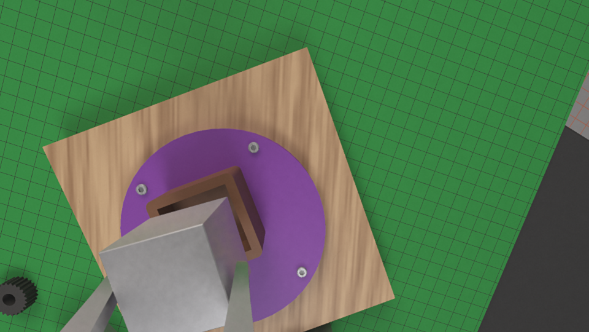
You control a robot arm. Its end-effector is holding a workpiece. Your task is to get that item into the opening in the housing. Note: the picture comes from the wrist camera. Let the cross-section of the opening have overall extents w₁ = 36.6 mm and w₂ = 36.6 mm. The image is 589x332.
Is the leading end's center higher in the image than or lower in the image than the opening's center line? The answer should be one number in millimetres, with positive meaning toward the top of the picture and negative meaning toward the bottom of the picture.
0.4
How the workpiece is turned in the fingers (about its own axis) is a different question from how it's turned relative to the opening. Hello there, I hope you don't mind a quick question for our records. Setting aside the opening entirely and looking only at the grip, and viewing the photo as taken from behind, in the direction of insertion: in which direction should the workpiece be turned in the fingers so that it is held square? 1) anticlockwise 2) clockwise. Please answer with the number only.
2
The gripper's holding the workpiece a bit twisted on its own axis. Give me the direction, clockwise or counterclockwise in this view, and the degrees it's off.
Counterclockwise, 16°
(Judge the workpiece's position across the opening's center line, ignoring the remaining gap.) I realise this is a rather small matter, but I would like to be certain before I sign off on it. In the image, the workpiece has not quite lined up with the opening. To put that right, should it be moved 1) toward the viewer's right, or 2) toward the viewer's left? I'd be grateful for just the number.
2
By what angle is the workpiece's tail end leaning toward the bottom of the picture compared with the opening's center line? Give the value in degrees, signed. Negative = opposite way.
1
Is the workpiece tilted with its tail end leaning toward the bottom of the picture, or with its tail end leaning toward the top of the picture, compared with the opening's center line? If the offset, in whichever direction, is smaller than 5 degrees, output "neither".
neither
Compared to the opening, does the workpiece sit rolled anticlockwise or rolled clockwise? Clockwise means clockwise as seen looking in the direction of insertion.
clockwise
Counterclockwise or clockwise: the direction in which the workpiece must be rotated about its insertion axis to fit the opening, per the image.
counterclockwise
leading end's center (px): (201, 245)
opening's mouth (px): (204, 229)
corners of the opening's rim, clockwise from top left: (156, 209), (225, 183), (251, 249), (185, 274)
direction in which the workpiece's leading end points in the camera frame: [0.00, -0.13, 0.99]
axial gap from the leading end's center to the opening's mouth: 22.6 mm
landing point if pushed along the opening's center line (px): (212, 229)
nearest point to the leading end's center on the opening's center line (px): (192, 245)
